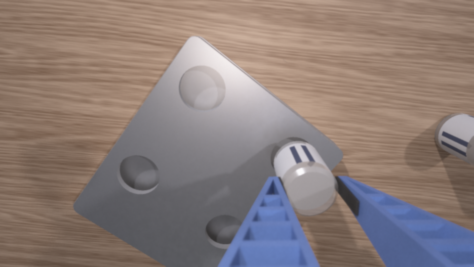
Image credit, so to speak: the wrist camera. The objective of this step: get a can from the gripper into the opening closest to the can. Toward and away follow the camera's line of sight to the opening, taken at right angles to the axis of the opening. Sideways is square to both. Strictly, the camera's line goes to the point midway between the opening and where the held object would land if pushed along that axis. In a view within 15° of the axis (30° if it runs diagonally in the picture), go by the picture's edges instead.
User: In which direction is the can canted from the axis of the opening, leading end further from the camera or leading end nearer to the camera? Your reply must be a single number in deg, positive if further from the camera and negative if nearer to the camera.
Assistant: 0.0
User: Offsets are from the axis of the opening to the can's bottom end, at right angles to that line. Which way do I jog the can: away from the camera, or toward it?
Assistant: away
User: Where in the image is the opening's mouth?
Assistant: (292, 157)
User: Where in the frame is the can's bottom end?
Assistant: (296, 161)
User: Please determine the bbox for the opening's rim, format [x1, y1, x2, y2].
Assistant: [270, 137, 314, 177]
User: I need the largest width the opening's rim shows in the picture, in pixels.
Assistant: 44
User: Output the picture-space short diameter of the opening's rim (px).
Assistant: 40
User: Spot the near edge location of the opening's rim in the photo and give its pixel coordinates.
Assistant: (283, 139)
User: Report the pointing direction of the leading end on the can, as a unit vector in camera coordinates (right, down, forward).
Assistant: [0.01, -0.31, 0.95]
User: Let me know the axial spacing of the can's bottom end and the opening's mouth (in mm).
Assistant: 15
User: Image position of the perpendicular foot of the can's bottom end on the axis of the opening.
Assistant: (296, 167)
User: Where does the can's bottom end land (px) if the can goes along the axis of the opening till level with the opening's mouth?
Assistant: (291, 152)
